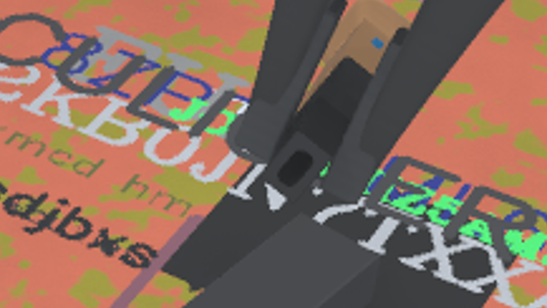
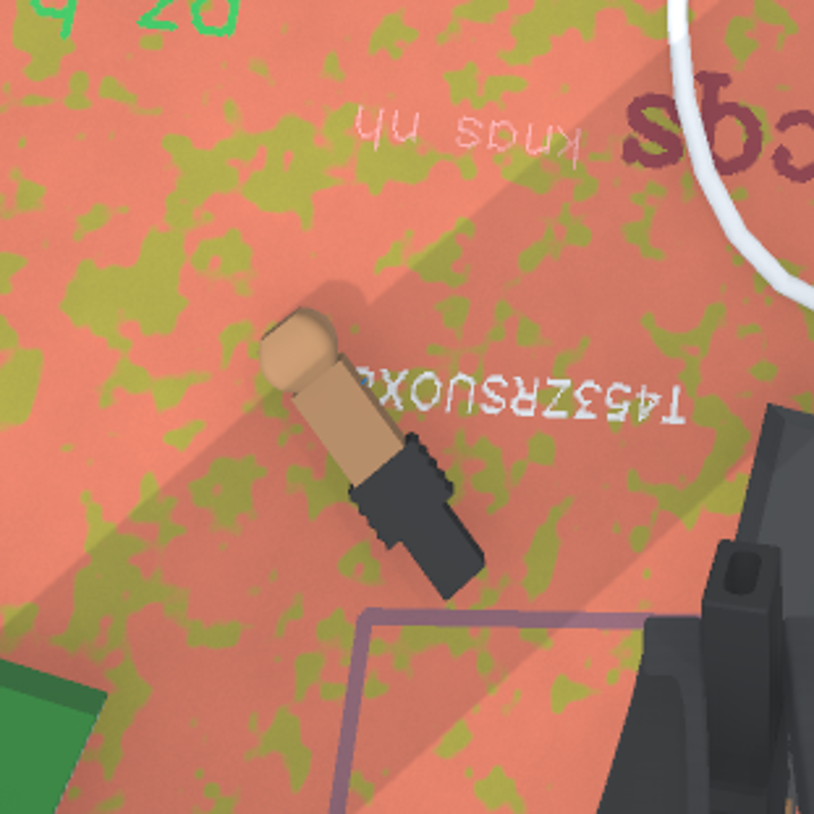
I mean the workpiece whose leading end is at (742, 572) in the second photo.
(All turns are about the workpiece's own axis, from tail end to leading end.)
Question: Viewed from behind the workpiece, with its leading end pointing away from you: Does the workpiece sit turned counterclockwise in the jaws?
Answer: Yes

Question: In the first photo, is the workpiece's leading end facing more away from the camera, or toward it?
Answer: Toward
